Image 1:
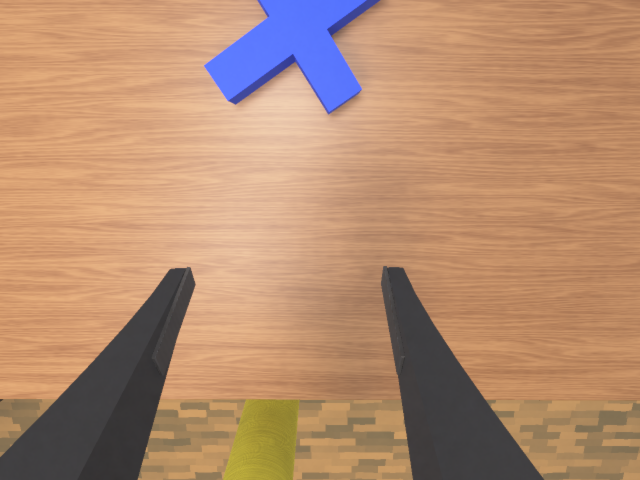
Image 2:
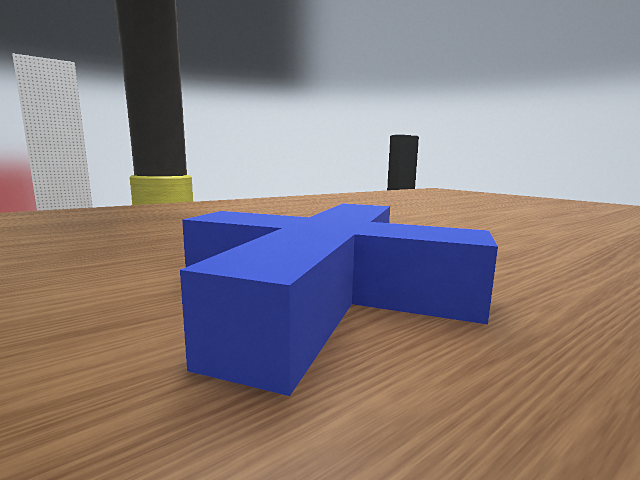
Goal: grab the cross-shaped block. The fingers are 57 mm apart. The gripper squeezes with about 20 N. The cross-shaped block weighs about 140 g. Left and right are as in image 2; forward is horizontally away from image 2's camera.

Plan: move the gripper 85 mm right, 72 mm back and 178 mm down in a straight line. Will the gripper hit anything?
Yes
